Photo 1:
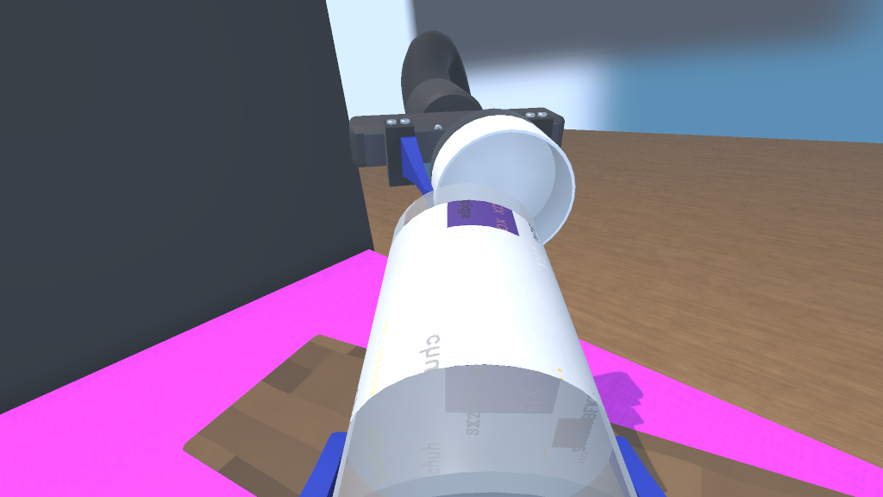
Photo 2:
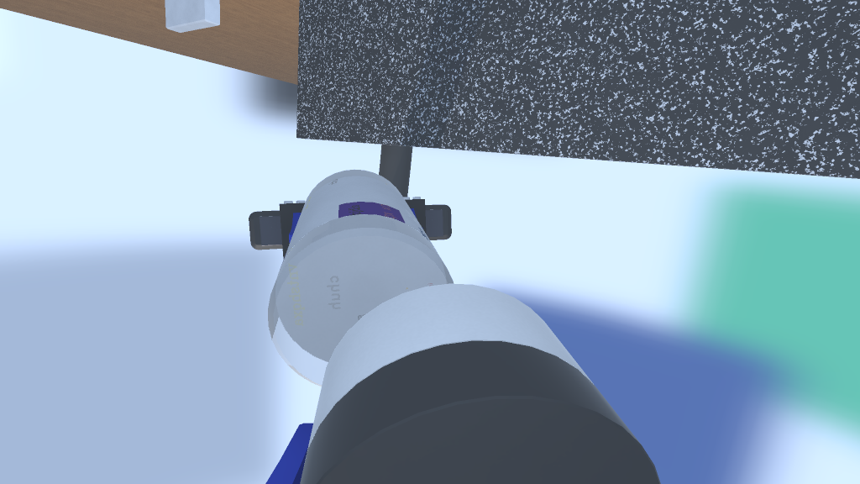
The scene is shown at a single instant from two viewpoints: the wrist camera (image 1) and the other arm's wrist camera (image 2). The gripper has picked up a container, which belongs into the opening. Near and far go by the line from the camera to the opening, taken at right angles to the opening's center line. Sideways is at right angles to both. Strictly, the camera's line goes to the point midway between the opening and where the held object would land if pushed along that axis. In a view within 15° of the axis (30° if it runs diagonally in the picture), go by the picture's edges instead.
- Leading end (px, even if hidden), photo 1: [465, 248]
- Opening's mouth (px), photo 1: [505, 200]
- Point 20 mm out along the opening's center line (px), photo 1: [515, 219]
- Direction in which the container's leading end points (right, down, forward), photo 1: [0.02, -0.54, 0.84]
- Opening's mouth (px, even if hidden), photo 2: [446, 394]
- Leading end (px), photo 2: [367, 319]
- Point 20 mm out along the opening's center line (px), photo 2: [436, 352]
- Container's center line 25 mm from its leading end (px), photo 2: [363, 286]
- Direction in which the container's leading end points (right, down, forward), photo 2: [0.21, 0.33, -0.92]
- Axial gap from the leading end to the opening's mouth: 26.4 mm
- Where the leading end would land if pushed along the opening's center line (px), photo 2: [364, 369]
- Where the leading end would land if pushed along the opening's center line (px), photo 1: [458, 220]
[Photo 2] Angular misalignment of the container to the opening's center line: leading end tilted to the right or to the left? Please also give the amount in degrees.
5° right
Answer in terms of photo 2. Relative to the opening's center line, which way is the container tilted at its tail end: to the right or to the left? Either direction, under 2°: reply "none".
Left
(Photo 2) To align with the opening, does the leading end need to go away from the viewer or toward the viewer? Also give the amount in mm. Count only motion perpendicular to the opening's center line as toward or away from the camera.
11.3 mm away
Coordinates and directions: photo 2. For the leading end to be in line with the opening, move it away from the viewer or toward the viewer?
Away
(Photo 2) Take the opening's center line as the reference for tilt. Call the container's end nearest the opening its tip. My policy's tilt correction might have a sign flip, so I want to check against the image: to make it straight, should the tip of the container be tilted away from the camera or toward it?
The tip should be tilted toward the camera.
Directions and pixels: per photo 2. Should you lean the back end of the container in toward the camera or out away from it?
away
